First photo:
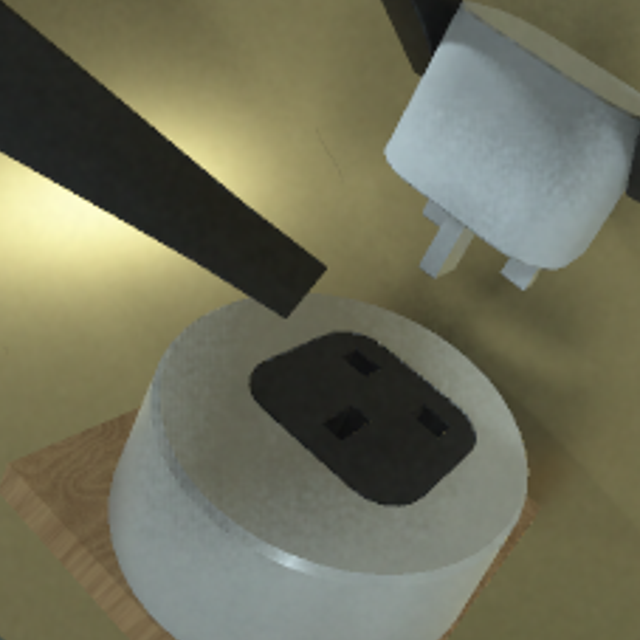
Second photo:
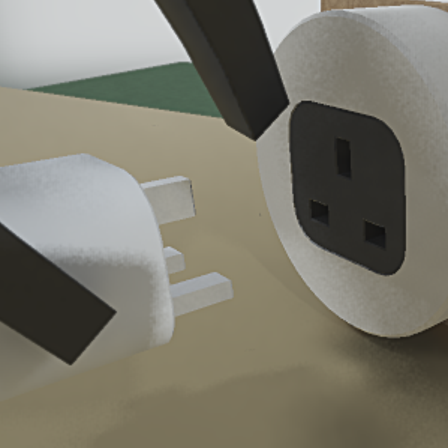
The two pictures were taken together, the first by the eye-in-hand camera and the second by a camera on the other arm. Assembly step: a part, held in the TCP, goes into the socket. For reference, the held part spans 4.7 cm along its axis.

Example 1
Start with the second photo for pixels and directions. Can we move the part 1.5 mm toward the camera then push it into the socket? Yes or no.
No. Tilt the part's tail end 2° toward the camera, pivoting on its tip. Turn it 3° clockwise, as seen from its tail end. Then make that move, and push it straight in.
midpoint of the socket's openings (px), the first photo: [369, 406]
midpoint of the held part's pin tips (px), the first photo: [454, 260]
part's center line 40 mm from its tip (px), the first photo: [552, 92]
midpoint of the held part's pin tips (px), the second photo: [195, 229]
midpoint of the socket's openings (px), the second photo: [343, 187]
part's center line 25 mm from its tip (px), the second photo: [73, 260]
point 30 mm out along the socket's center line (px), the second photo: [238, 216]
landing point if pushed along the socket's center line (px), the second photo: [340, 189]
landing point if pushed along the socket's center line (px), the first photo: [376, 409]
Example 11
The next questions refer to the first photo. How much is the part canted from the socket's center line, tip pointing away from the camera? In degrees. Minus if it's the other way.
1
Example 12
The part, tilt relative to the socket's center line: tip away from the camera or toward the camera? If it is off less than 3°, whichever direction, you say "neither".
neither
